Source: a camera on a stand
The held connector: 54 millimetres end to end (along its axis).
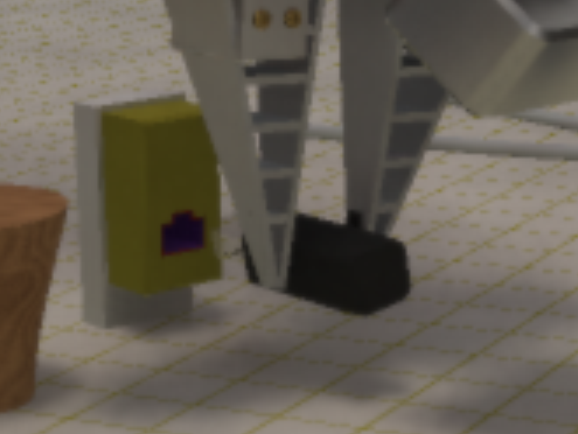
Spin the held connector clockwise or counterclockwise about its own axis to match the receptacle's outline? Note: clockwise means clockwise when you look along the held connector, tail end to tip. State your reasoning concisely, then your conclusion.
Across its tip, its midline runs from [229, 218] to [234, 253]
Matched to the receptacle, that would run from [231, 217] to [232, 254]
So it's rolled about 9° counterclockwise
=> Clockwise
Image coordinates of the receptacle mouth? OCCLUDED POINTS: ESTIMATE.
[183, 236]
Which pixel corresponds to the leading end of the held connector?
[232, 236]
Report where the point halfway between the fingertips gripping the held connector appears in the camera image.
[317, 281]
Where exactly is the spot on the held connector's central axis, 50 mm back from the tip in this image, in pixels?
[370, 275]
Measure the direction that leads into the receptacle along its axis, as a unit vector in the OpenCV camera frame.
[-0.53, -0.22, 0.82]
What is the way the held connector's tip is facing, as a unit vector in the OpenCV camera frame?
[-0.53, -0.22, 0.82]
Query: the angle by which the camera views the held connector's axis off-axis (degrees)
38°
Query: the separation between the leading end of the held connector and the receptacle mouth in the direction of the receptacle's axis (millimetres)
20.3 mm
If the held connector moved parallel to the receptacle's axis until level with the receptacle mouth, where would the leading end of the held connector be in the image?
[182, 222]
